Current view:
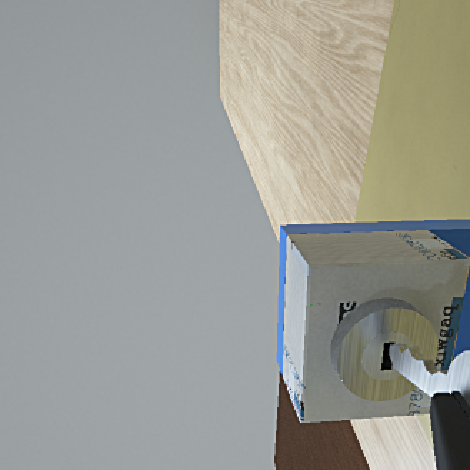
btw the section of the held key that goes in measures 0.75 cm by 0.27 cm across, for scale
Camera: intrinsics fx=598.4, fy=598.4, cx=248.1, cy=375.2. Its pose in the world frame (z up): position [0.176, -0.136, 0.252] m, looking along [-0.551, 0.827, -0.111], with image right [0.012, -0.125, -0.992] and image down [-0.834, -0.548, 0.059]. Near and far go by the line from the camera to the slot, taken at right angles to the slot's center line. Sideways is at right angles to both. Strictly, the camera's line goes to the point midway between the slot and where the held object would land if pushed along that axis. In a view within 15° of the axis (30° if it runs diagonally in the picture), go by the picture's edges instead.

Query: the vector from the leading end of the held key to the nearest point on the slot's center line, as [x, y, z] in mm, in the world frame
[-3.9, -0.4, -0.2]
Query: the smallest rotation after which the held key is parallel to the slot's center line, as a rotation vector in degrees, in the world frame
[-14, -1, 0]
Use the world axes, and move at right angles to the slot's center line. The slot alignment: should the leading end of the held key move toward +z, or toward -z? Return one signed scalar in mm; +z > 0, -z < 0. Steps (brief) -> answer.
Move to the right ≈ -2.3 mm, along [0.62, 0.06, -0.78]
Move further from the camera ≈ 3.2 mm, along [-0.78, -0.08, -0.63]
z: -2.3 × -0.78 + 3.2 × -0.63 = -0.2 mm
So: -0.2
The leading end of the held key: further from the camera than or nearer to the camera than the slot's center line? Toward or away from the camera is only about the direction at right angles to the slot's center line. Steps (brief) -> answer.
Tip at (394, 348), slot at (387, 356)
Gap along the axis ≈ 3.8 mm
Pushed straight in, it lands at (389, 342)
Its miss has a component of 10.8 px nearer to the camera
Scale that way ≈ 3.41 px/mm
Offset = 10.8 / 3.41 = 3.2 mm
So: Nearer
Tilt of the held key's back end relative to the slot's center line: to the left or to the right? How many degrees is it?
11° right
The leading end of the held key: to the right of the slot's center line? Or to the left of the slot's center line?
Right
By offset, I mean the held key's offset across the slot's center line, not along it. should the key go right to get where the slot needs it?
no
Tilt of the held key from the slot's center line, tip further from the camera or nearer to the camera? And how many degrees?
9° nearer
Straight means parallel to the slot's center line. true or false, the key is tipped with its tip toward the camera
true
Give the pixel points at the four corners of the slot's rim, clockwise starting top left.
(384, 342), (395, 342), (391, 369), (380, 370)
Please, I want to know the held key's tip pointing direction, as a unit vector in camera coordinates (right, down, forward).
[-0.36, -0.44, 0.82]
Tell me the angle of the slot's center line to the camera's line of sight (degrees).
33
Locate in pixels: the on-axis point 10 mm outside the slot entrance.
(401, 374)
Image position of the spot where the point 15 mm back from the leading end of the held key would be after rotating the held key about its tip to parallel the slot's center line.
(417, 377)
